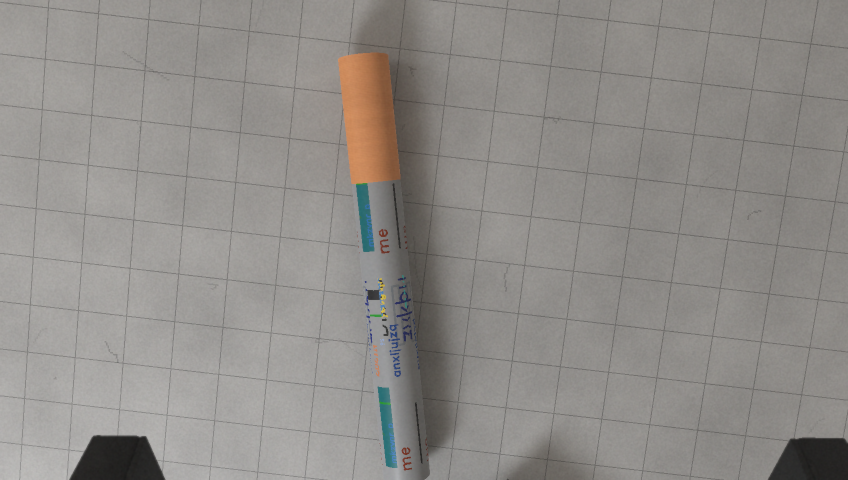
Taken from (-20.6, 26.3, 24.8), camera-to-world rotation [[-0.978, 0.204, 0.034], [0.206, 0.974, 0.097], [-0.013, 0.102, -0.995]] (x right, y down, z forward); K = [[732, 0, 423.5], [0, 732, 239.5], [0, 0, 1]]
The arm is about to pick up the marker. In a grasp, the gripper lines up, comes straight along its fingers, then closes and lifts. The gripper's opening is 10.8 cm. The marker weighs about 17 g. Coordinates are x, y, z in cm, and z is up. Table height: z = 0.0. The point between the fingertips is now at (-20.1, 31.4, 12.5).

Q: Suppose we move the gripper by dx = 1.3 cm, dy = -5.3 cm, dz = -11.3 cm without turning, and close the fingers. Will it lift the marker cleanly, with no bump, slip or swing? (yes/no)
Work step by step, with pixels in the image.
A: Open fingertips: (208, 169) and (543, 169)
Their height above the table: 1.1 cm
Way in: clear.
The fingers overlap it by 1.0 cm from their tips.
Width at the pads: 1.5 cm
Once gripped, the pads press on it about 5° from head-on.
Weight: about 17 g
Center of mass: (385, 271)
The pads can hold that.
Answer: yes

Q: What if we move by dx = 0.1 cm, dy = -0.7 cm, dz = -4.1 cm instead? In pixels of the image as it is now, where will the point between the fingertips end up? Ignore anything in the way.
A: (446, 358)

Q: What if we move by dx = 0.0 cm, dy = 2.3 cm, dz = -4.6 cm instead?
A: (476, 471)
